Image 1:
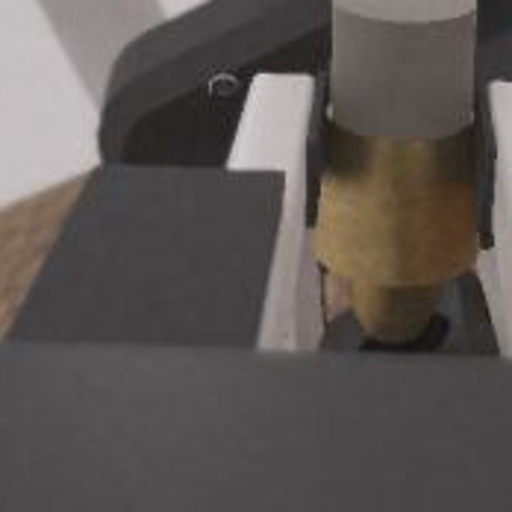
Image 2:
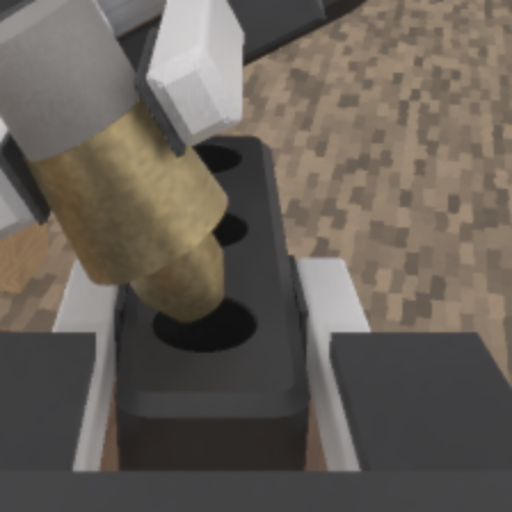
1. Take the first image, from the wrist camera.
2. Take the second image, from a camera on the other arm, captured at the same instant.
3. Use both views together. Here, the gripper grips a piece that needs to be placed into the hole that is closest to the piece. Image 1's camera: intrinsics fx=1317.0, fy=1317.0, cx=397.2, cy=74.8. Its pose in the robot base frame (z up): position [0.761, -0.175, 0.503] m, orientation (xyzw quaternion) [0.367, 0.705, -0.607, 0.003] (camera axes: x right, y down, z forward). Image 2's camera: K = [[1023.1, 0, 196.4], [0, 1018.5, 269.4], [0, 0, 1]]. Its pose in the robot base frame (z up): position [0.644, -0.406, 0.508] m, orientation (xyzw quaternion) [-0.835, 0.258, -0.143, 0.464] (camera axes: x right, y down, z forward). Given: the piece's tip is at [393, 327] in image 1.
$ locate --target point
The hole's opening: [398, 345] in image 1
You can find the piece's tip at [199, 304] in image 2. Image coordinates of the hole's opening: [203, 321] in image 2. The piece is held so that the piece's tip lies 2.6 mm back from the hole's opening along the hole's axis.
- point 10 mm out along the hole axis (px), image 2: [204, 255]
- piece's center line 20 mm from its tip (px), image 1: [398, 180]
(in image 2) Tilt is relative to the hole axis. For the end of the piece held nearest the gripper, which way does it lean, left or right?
left
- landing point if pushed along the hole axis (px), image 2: [199, 321]
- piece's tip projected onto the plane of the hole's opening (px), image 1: [402, 344]
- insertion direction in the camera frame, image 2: [0.00, 0.87, 0.50]
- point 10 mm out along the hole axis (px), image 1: [361, 281]
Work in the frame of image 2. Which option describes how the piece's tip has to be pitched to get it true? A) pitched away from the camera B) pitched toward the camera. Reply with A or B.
A
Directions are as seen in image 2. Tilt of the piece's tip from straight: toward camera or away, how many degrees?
Toward, 2.0°
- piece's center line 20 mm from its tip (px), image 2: [121, 179]
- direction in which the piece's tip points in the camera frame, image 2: [0.48, 0.78, 0.41]
